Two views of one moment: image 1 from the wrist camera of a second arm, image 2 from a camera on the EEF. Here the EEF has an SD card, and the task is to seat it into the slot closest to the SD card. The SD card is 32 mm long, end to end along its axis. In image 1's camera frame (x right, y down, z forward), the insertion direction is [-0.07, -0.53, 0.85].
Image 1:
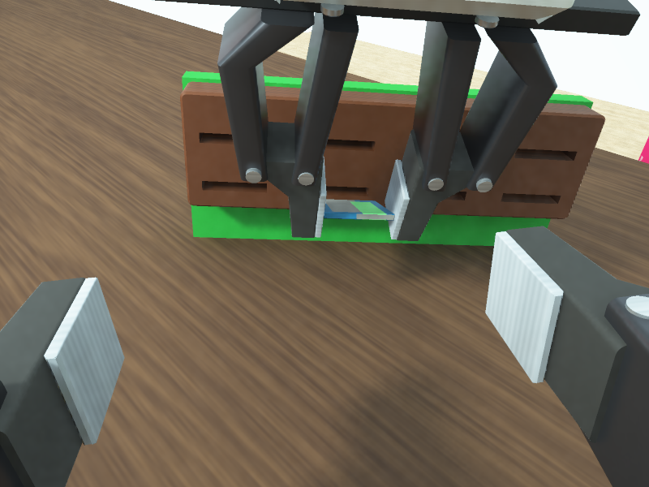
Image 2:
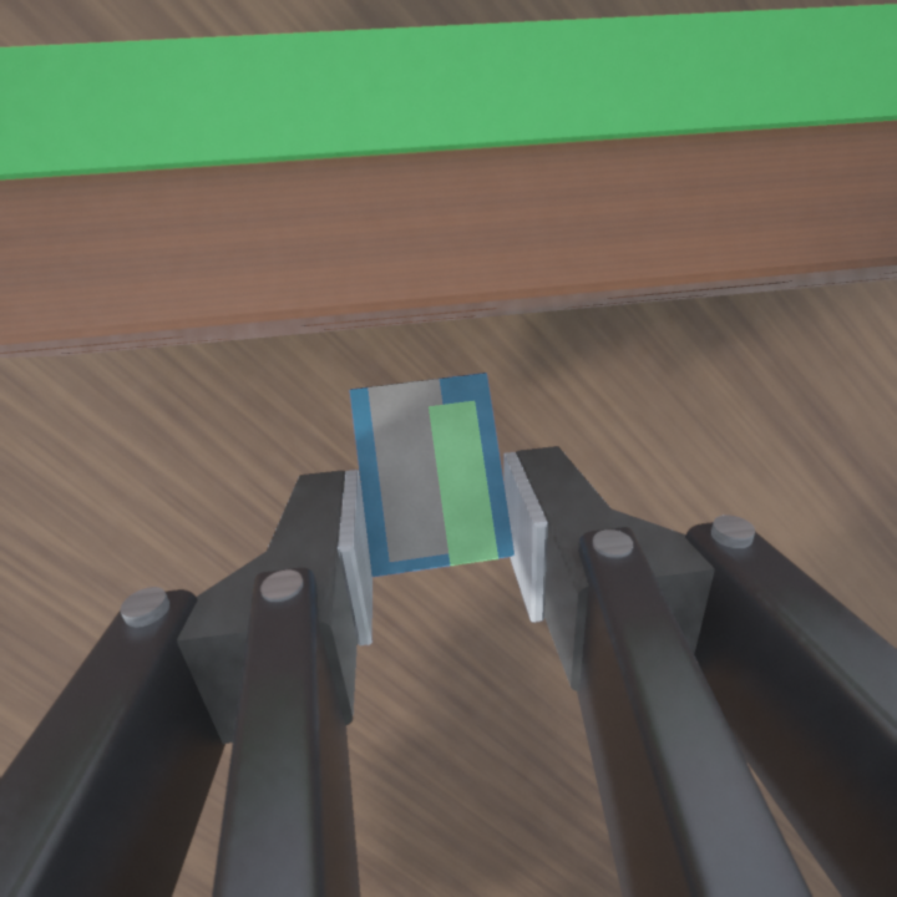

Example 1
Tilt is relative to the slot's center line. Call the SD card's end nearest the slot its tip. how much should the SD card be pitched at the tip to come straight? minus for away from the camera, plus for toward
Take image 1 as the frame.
+18°
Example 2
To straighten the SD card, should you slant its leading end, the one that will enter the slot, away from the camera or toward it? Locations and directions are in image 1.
toward
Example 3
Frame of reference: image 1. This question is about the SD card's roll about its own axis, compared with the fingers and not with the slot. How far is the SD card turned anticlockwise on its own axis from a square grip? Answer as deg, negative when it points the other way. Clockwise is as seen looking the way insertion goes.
0
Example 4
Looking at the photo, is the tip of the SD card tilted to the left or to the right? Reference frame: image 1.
To the left.
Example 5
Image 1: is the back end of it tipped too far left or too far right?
right
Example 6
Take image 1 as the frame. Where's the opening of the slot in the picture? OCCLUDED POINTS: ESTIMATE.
(337, 190)
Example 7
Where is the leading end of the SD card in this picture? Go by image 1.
(344, 202)
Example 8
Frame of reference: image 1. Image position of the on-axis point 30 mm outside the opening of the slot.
(345, 227)
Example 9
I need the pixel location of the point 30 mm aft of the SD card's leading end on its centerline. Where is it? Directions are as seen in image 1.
(358, 215)
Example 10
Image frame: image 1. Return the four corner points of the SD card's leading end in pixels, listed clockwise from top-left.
(314, 198), (374, 200), (374, 205), (314, 204)
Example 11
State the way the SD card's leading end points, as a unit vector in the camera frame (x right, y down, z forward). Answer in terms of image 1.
[-0.11, -0.23, 0.97]
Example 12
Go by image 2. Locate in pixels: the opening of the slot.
(400, 322)
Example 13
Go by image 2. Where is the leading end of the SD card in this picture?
(418, 381)
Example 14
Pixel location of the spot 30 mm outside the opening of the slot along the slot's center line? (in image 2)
(419, 491)
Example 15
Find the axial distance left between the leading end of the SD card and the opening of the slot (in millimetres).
10.3 mm
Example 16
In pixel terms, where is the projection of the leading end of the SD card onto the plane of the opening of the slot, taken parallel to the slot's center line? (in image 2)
(412, 321)
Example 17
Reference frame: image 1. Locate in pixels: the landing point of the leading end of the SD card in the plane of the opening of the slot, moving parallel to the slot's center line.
(342, 190)
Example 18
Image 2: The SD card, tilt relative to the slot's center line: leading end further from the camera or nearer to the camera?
Further
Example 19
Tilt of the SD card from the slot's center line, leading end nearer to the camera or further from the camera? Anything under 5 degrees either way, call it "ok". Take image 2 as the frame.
Further
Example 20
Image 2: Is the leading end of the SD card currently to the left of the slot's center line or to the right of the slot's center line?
Right
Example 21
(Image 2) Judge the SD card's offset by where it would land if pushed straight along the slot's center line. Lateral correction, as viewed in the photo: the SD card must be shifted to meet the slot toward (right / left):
Left
